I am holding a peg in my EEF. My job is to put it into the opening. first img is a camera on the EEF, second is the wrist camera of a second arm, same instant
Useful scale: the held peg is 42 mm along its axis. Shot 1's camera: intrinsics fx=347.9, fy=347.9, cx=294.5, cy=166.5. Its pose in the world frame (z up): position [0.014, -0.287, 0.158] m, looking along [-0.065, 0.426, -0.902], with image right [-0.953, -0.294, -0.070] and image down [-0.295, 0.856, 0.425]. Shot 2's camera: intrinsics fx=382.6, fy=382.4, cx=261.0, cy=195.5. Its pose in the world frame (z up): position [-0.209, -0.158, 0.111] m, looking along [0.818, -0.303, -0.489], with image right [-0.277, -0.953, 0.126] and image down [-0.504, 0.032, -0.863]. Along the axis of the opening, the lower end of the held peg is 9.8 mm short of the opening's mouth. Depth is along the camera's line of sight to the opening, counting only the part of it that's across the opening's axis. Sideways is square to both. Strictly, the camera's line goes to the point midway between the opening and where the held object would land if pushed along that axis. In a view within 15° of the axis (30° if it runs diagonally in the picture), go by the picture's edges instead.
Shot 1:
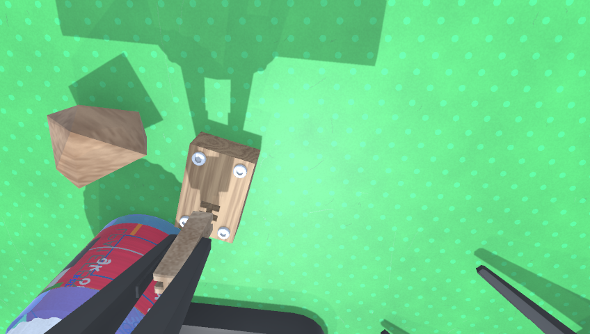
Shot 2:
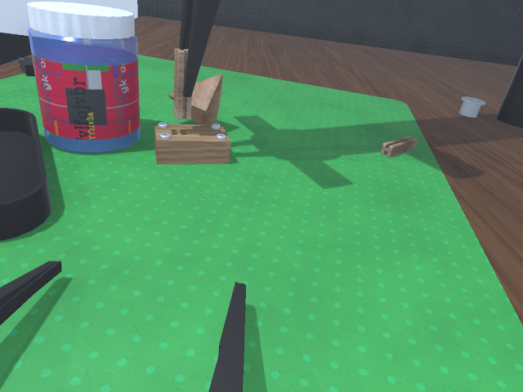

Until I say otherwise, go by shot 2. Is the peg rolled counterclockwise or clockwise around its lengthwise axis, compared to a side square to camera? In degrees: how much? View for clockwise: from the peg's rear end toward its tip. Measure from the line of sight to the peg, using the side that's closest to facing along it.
Hard to tell from this view: somewhere between 1° clockwise and 33° counterclockwise. I'd look again from closer, or from another side.
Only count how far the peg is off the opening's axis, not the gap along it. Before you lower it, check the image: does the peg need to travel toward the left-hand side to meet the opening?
Yes
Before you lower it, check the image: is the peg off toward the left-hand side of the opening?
No
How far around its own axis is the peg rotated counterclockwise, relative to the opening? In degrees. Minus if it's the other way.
12
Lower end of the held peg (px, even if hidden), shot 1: (203, 219)
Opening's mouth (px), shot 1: (208, 211)
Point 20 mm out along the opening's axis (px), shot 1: (195, 236)
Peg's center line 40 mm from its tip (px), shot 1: (168, 281)
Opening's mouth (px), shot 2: (178, 131)
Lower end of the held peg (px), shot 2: (182, 117)
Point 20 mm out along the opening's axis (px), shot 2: (179, 102)
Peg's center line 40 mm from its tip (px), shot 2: (184, 54)
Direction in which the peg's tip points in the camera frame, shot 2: [-0.13, 0.87, 0.48]
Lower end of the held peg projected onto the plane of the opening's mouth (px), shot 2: (181, 132)
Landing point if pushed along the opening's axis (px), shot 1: (209, 208)
